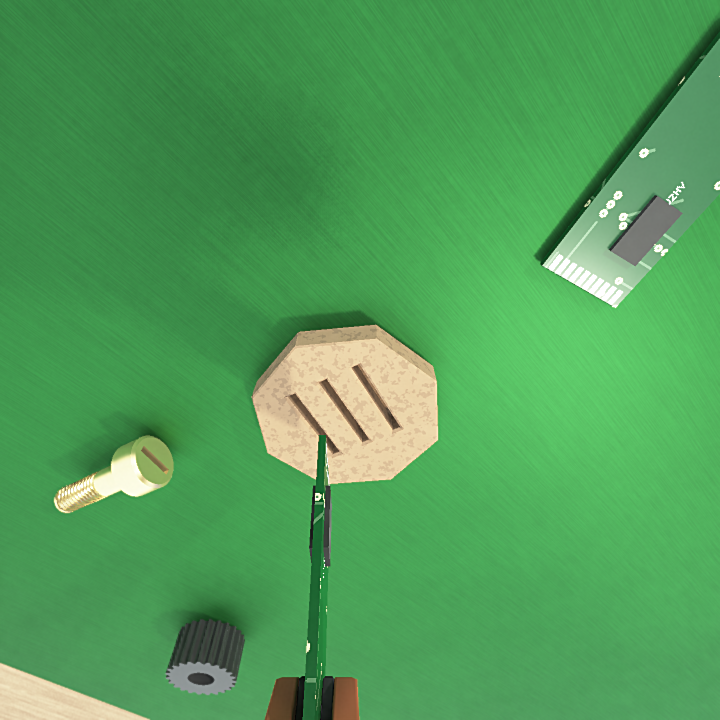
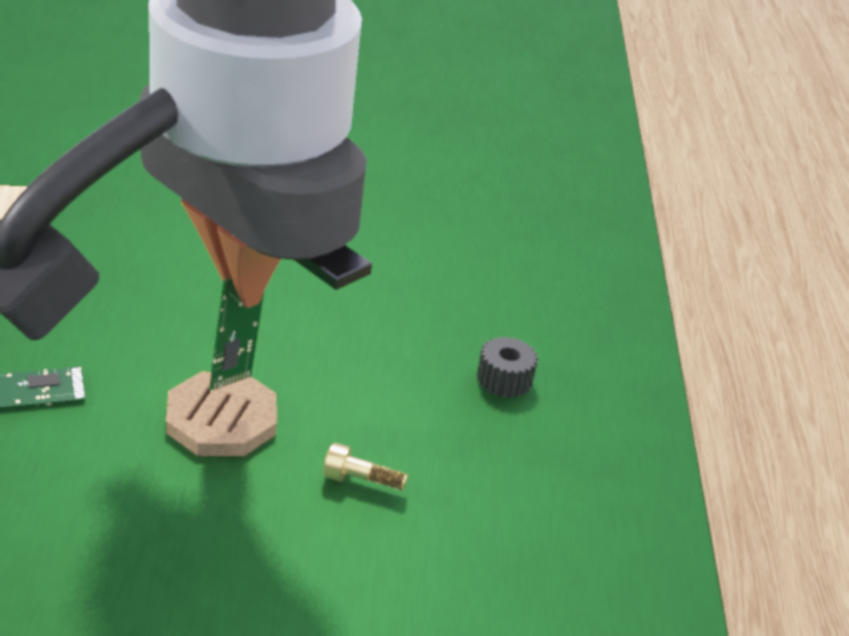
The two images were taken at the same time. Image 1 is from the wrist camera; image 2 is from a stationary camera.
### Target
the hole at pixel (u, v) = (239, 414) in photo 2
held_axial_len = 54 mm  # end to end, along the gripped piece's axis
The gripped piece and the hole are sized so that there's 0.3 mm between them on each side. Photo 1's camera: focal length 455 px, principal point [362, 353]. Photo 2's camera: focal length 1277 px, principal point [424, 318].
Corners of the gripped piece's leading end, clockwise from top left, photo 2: [208, 390], [248, 375], [251, 377], [210, 391]
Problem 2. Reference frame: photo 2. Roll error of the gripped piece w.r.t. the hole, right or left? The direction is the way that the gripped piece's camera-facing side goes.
Left
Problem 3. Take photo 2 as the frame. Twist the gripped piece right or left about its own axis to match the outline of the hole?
Right
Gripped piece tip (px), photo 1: [324, 465]
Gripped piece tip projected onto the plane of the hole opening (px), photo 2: [229, 412]
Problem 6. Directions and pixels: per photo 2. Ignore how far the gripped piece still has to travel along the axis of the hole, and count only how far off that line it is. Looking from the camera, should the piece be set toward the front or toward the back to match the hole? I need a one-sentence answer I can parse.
It should be set toward the front.
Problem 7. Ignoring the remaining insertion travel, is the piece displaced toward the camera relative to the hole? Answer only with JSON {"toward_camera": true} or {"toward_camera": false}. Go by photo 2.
{"toward_camera": false}
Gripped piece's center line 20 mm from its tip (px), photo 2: [235, 344]
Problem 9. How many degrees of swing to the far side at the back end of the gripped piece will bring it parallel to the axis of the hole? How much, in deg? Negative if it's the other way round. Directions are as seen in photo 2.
-6
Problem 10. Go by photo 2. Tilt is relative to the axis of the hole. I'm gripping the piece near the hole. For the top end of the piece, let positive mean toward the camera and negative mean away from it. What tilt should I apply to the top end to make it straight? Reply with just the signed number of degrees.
6
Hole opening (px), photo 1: [314, 426]
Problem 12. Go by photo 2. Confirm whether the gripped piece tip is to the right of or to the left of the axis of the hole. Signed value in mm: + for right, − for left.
-4
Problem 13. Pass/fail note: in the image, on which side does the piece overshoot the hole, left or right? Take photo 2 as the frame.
Left
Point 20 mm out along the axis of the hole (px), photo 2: [240, 379]
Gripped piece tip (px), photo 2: [230, 383]
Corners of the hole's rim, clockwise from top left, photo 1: [287, 398], [294, 394], [339, 453], [332, 456]
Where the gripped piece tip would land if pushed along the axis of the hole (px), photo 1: [329, 419]
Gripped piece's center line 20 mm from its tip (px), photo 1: [321, 548]
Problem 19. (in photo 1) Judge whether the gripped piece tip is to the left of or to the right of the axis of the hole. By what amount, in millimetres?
4 mm right
